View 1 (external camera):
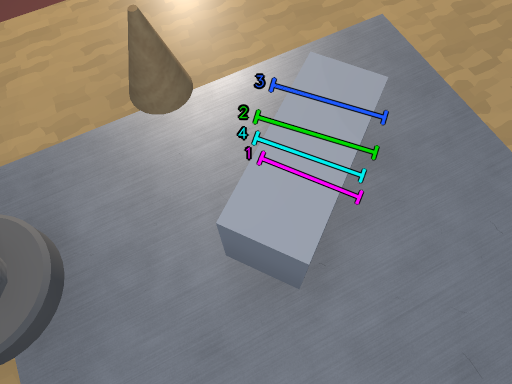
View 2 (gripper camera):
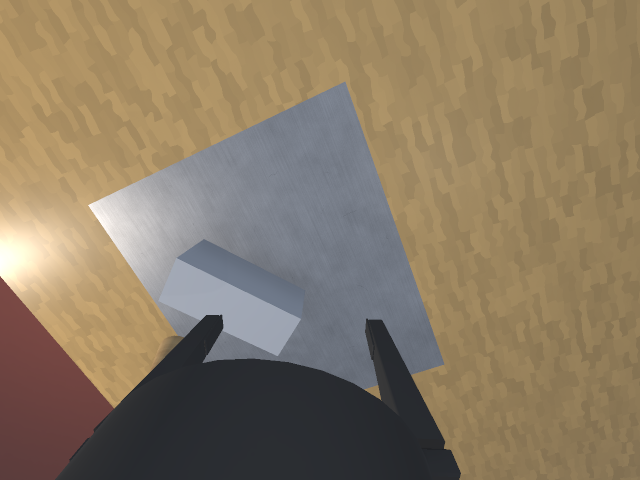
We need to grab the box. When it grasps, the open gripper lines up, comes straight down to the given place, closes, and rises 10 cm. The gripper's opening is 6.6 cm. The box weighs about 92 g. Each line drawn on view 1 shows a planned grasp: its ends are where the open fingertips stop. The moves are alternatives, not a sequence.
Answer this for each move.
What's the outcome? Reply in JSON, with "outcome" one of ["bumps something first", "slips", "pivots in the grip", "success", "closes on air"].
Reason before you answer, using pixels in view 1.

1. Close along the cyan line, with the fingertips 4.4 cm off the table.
Open fingertips: [255, 138] and [362, 175]
Way in: clear.
The fingers overlap it by 1.3 cm from their tips.
Width at the pads: 5.0 cm
Once gripped, the pads press on it head-on.
Weight: about 92 g
Center of mass: [305, 168], 0.1 cm horizontally from the middle of where it's gripped
The pads can hold that.
Answer: {"outcome": "success"}

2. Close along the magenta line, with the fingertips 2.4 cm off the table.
Open fingertips: [261, 158] and [359, 197]
Way in: clear.
The fingers overlap it by 3.3 cm from their tips.
Width at the pads: 5.0 cm
Once gripped, the pads press on it head-on.
Weight: about 92 g
Center of mass: [305, 168], 0.3 cm horizontally from the middle of where it's gripped
The pads can hold that.
Answer: {"outcome": "success"}
